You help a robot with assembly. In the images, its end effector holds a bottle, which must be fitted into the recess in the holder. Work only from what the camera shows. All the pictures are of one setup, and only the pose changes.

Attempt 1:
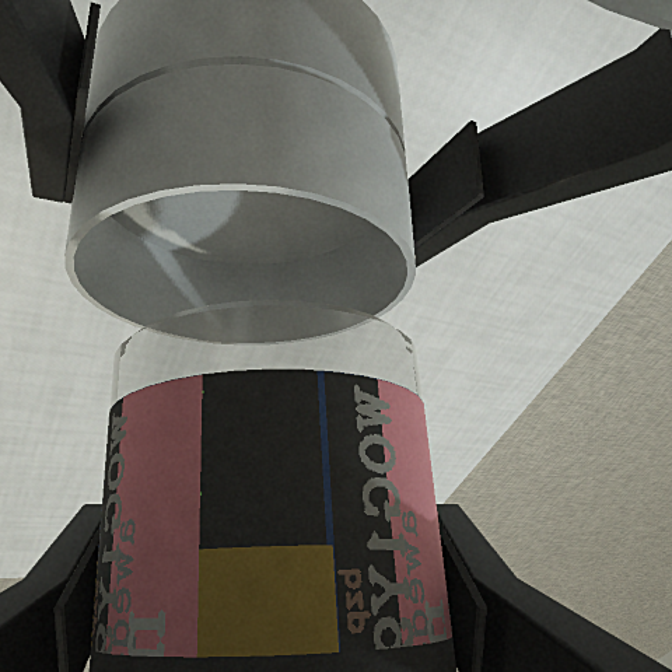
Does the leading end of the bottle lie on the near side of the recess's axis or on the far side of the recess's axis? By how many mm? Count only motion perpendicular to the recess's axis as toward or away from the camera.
8.8 mm to the far side
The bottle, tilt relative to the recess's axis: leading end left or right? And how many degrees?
2° left
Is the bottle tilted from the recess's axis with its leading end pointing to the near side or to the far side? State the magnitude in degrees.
1° to the far side

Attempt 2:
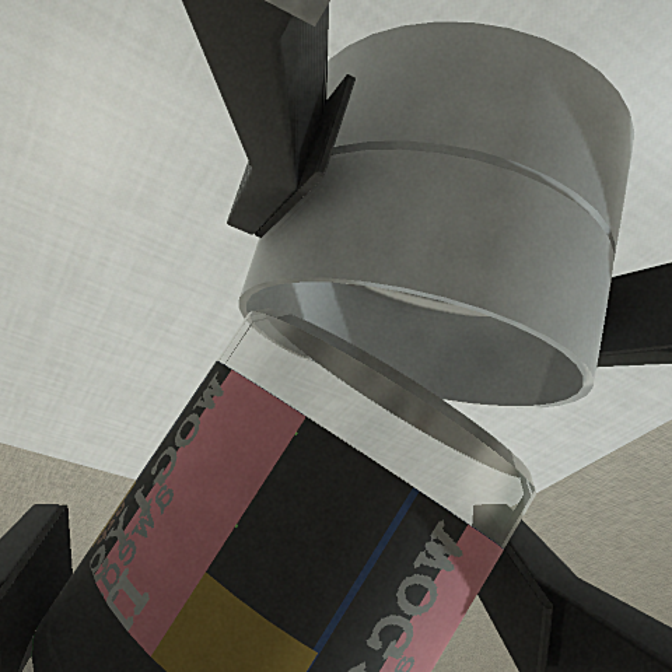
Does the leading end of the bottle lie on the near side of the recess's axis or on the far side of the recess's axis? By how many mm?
2.7 mm to the near side
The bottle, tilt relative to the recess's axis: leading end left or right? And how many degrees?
18° right
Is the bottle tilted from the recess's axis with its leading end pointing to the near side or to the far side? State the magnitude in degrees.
5° to the near side

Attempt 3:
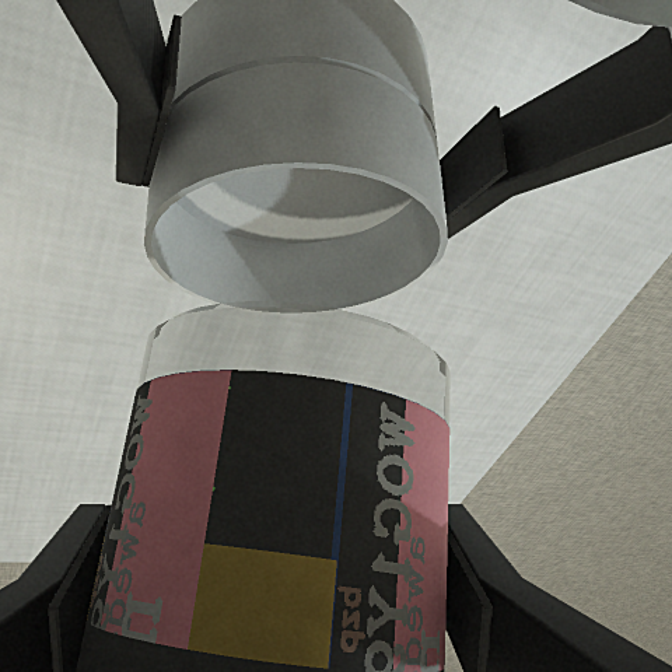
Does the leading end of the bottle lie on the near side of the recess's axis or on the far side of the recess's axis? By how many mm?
5.0 mm to the near side
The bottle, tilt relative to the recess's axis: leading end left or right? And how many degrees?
7° right
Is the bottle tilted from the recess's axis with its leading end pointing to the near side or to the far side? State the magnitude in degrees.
0°

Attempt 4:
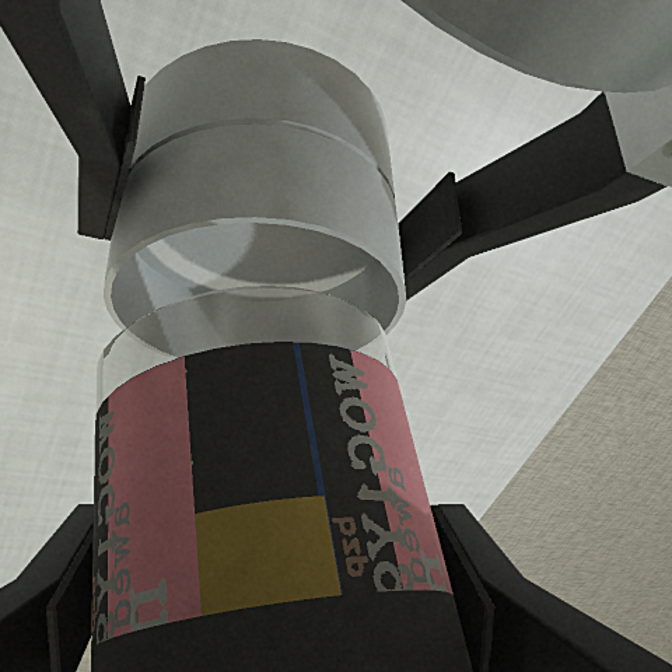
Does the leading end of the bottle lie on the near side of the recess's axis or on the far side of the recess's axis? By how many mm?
2.6 mm to the near side
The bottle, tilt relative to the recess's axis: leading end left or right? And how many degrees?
7° left
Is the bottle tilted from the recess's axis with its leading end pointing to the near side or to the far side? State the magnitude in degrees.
3° to the far side

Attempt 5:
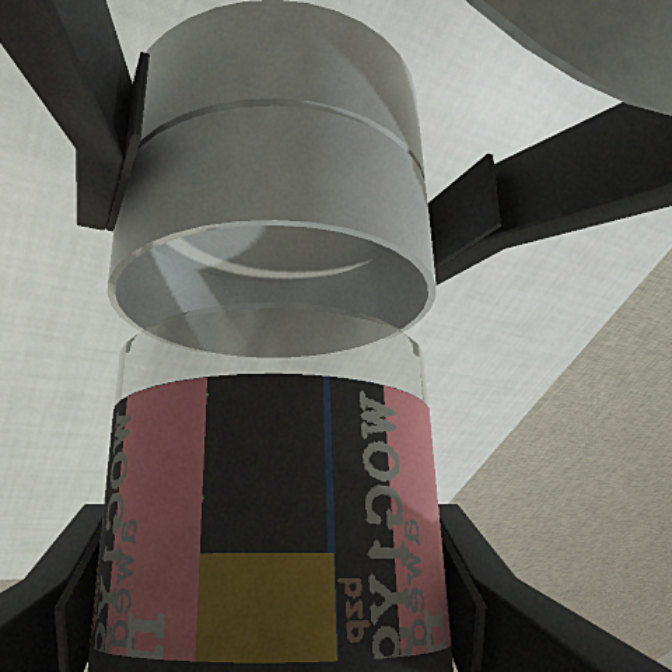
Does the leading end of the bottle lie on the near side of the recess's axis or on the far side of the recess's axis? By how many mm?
0.0 mm
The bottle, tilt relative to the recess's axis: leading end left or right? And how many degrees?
0°
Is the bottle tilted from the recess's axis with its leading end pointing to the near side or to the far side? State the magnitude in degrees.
0°

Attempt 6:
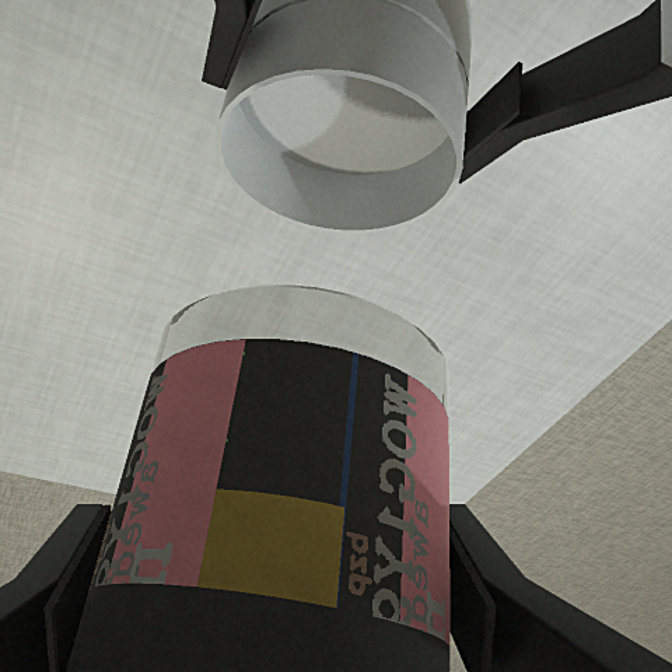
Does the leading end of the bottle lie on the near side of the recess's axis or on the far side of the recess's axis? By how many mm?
15.1 mm to the near side
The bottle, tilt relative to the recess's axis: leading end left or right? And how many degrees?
1° left
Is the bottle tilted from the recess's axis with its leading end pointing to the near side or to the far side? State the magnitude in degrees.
10° to the far side

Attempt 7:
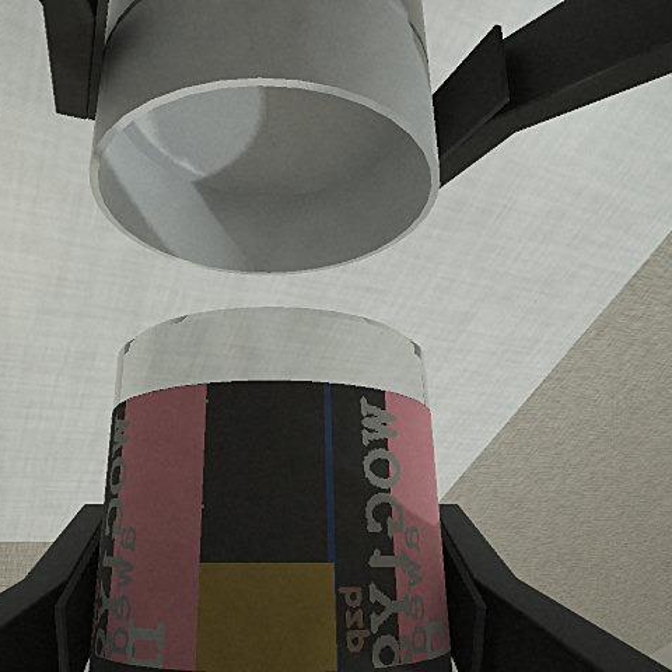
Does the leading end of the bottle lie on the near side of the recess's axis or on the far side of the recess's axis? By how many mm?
12.2 mm to the far side
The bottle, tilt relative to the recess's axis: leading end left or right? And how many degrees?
0°
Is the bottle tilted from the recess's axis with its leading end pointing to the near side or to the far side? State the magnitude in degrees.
0°

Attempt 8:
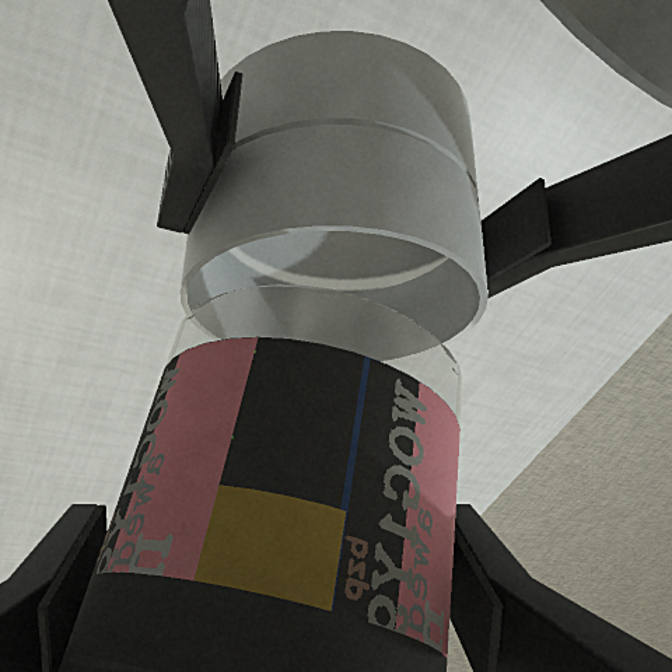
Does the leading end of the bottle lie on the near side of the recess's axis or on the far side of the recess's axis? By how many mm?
1.5 mm to the near side
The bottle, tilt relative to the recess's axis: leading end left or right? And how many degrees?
8° right
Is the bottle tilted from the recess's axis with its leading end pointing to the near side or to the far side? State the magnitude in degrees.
8° to the far side
